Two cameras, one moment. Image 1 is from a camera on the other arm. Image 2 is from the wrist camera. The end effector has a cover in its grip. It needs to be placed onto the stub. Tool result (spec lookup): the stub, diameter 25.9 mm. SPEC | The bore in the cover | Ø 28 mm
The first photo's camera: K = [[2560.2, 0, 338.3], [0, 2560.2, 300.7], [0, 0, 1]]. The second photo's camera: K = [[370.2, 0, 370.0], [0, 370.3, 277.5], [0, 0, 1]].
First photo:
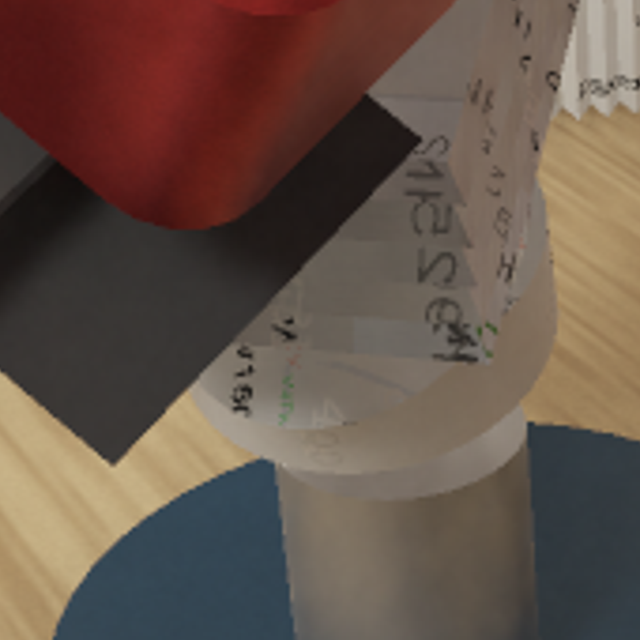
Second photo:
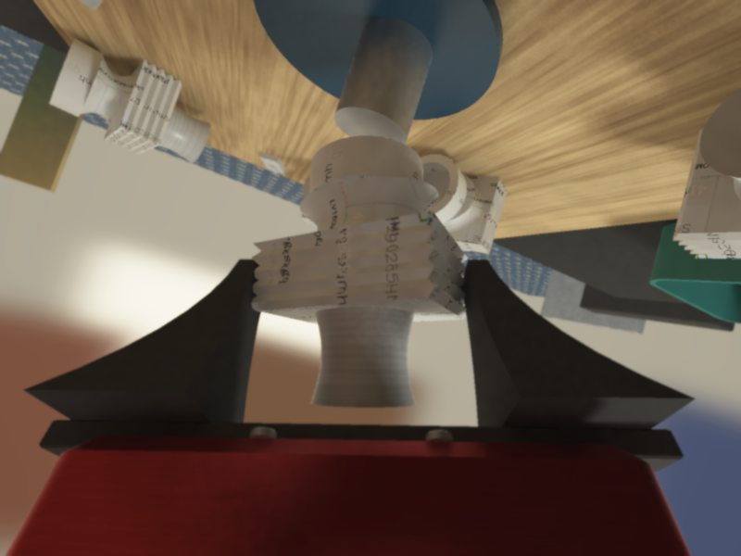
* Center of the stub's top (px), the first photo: (399, 430)
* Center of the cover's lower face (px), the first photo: (367, 325)
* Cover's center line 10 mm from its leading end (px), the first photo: (353, 256)
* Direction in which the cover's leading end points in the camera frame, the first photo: [0.14, 0.67, 0.73]
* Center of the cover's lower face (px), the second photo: (367, 169)
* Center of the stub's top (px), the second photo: (370, 130)
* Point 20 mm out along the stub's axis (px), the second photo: (352, 184)
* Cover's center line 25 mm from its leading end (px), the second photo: (365, 238)
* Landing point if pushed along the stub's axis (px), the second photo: (378, 132)
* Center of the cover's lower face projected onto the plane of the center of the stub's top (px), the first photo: (378, 442)
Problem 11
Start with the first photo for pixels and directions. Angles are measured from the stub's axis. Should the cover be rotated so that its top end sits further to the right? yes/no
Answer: yes
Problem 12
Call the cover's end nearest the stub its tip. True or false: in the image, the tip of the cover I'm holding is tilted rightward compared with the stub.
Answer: True
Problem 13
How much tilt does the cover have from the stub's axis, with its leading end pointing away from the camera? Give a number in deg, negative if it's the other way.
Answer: 19
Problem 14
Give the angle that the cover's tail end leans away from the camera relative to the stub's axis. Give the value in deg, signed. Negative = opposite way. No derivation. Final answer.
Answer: -19
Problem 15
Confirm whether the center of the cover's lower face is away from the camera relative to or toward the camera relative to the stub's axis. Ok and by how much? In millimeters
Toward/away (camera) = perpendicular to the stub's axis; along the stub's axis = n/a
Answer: 2.0 mm toward
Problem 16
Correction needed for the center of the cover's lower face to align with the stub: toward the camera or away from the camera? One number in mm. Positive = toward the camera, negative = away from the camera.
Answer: -2.0
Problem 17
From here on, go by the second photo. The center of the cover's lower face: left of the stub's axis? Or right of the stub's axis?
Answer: Right
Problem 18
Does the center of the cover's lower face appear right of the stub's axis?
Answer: Yes
